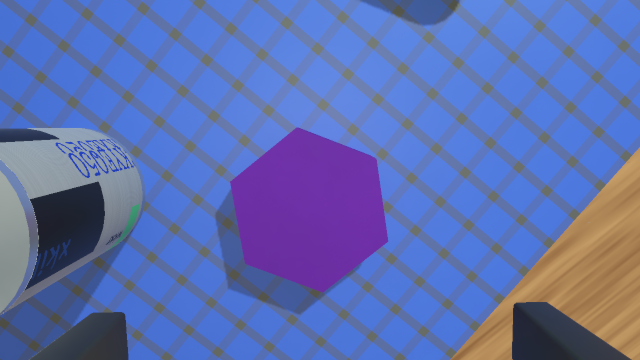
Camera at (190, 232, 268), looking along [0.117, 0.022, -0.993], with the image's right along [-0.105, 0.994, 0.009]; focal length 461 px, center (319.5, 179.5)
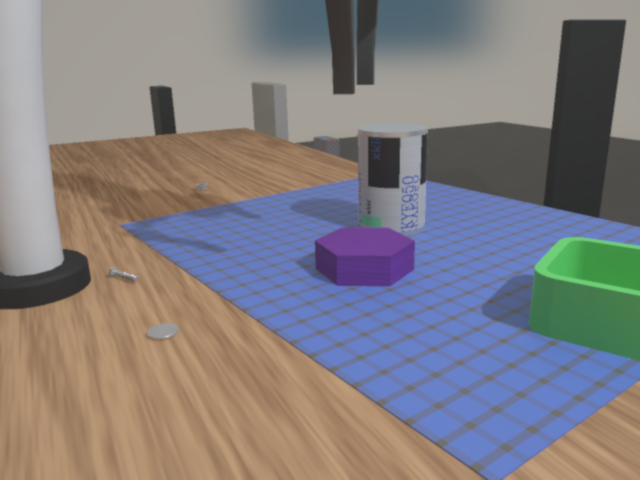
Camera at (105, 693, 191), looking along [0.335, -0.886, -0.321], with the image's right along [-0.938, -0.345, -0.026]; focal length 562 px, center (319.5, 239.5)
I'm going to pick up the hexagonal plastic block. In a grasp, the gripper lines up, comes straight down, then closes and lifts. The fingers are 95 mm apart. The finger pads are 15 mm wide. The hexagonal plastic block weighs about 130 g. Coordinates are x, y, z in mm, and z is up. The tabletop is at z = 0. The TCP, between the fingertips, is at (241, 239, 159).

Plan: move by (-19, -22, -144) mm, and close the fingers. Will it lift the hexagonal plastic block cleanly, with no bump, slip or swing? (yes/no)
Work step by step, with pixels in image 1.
Open fingertips: (195, 182) and (367, 178)
Their height above the table: 15 mm
Way in: a finger hits the hexagonal plastic block at (370, 167).
Answer: no

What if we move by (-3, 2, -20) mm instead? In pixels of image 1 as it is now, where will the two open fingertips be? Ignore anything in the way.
(163, 301) and (493, 293)

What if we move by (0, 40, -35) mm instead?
(295, 302) and (587, 295)

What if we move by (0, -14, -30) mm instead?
(122, 292) and (429, 285)

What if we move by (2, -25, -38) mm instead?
(99, 286) and (388, 279)

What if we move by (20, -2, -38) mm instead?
(163, 345) and (449, 338)

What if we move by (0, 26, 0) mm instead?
(233, 351) and (615, 342)

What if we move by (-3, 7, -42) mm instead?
(200, 275) and (482, 269)
